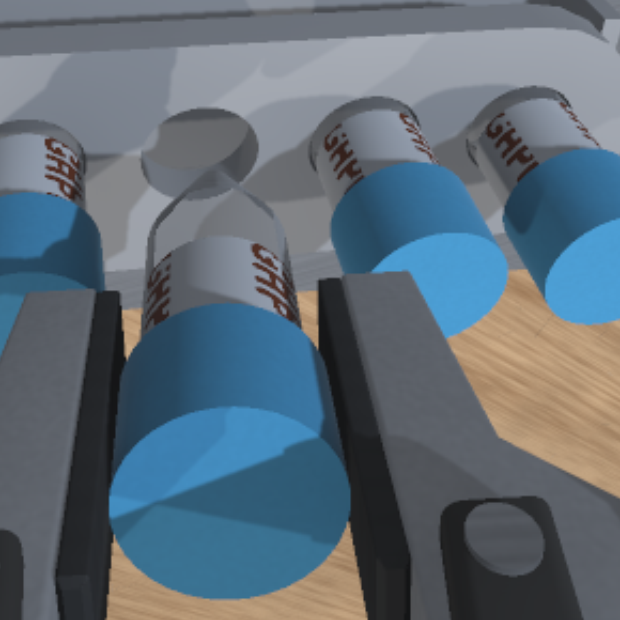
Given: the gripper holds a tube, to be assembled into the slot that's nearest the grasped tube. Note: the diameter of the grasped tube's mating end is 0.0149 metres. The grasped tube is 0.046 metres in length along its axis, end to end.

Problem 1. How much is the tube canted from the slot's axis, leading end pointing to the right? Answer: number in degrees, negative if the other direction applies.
6

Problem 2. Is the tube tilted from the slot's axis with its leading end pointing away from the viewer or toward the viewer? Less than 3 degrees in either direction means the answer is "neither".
Away

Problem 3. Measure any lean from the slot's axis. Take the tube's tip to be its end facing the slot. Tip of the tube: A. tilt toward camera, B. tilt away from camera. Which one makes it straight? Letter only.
A

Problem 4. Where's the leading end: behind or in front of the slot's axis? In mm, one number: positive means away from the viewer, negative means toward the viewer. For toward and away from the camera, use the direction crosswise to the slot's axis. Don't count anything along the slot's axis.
-5.3
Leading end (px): [213, 183]
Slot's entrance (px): [200, 155]
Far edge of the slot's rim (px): [210, 198]
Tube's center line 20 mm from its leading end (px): [218, 288]
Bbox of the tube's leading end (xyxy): [198, 169, 228, 197]
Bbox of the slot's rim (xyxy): [140, 107, 258, 200]
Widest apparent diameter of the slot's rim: 119 px
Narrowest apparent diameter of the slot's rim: 90 px
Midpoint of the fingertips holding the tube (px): [220, 325]
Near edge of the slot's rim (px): [189, 109]
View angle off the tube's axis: 30 degrees
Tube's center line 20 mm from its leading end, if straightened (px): [246, 320]
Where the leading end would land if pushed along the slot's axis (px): [199, 123]
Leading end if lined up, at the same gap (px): [214, 216]
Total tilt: 15 degrees
